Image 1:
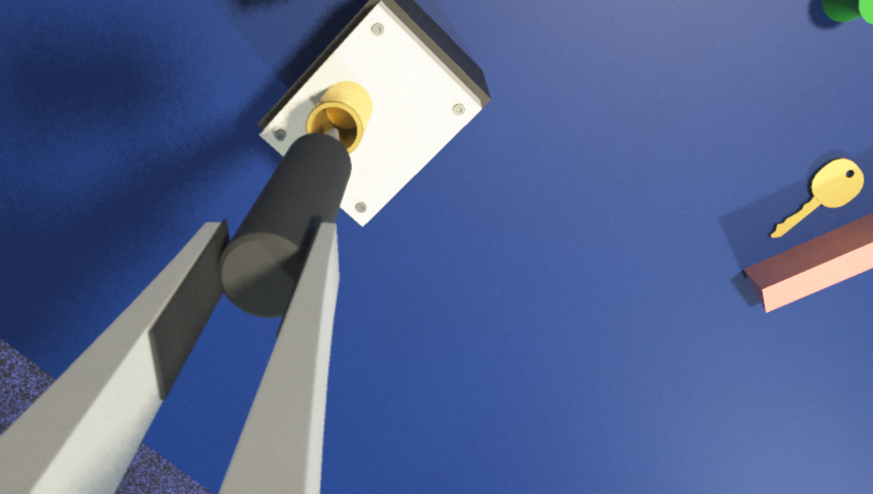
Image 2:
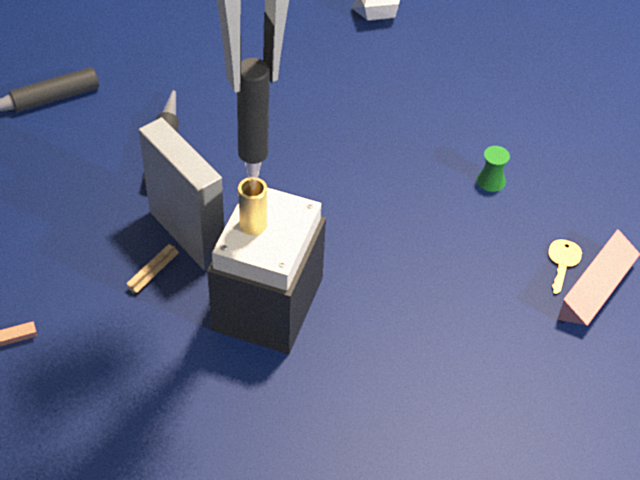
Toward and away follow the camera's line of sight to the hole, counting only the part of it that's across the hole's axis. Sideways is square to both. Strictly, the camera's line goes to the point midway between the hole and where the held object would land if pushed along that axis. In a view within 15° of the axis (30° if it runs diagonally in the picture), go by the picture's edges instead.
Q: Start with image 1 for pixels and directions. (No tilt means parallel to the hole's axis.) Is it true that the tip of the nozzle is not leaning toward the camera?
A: No
